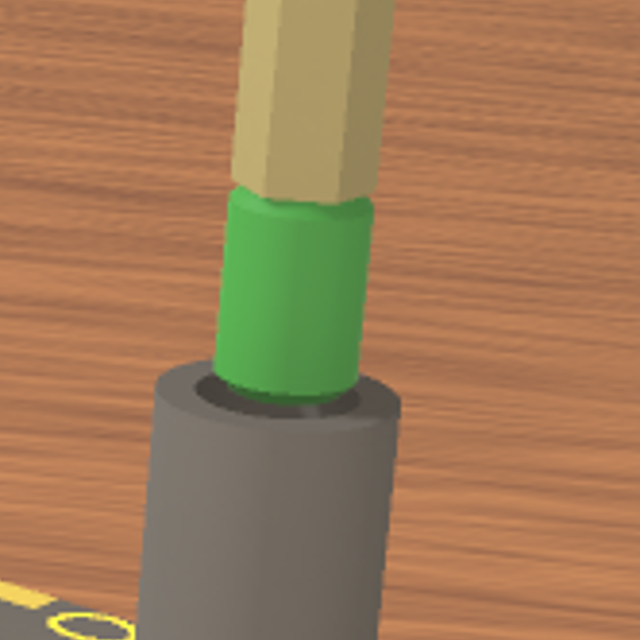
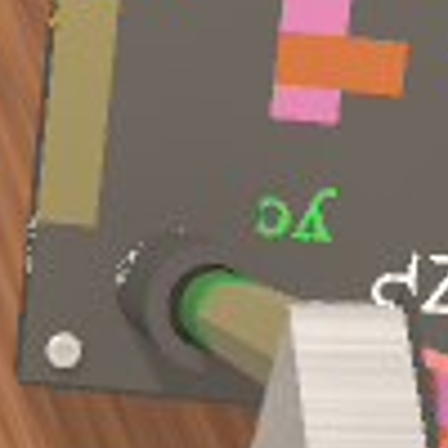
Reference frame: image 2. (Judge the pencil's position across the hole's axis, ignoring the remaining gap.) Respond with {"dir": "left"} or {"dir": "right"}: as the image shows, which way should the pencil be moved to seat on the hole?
{"dir": "left"}
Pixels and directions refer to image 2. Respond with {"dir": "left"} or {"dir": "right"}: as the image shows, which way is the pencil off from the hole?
{"dir": "right"}
